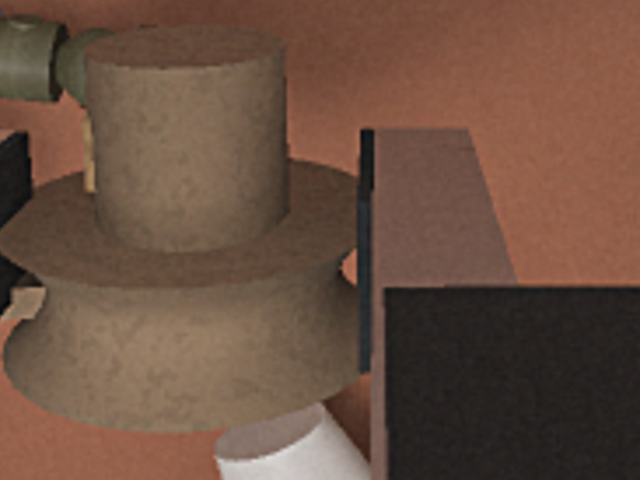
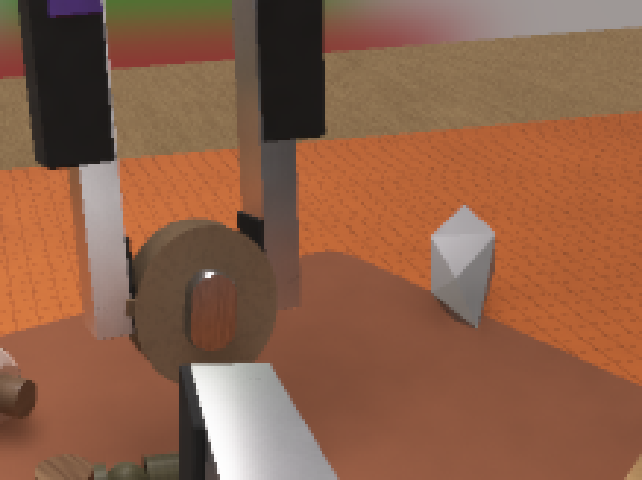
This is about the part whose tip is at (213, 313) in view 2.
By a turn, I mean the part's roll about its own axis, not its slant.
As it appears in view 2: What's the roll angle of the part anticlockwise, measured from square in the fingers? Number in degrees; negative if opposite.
-7.0
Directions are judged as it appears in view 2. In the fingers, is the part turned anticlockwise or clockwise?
Clockwise
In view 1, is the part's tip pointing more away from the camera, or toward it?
Away
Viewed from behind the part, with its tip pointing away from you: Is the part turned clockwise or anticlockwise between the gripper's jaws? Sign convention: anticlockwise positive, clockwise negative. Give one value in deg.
7.0
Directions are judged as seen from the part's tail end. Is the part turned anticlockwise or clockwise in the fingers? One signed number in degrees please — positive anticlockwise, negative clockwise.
7.0
